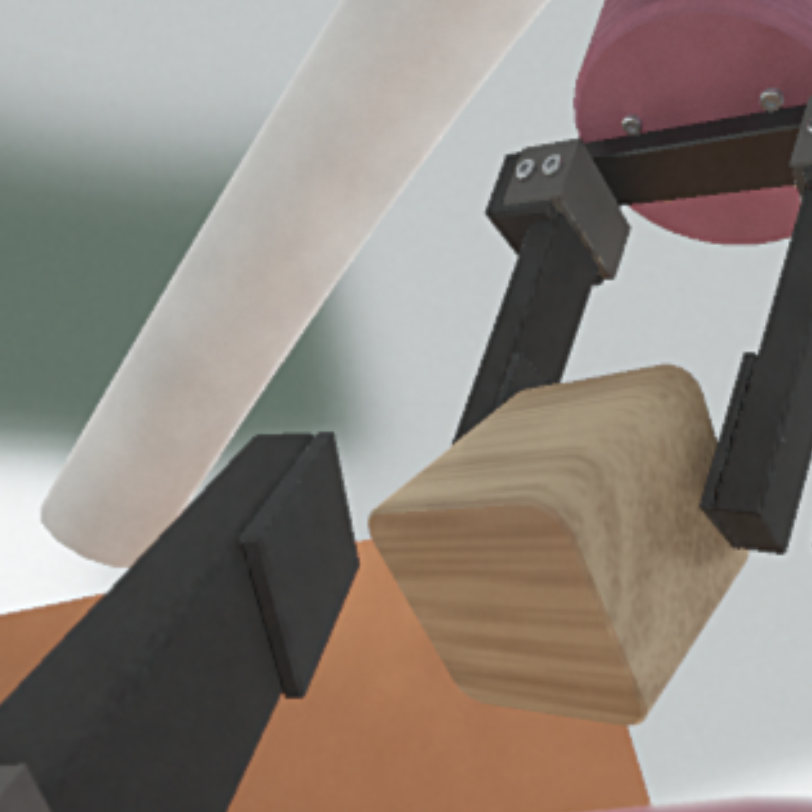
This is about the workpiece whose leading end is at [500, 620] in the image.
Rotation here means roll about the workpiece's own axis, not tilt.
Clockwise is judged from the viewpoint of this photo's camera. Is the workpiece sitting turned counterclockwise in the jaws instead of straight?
Yes
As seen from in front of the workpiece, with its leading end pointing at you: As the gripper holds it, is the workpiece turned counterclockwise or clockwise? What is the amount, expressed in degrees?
Counterclockwise, 10°
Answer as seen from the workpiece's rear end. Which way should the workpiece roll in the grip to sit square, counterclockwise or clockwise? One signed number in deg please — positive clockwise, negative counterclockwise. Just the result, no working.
-10
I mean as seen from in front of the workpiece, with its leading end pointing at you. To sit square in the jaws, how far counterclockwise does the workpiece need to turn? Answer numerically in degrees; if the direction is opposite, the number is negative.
-10
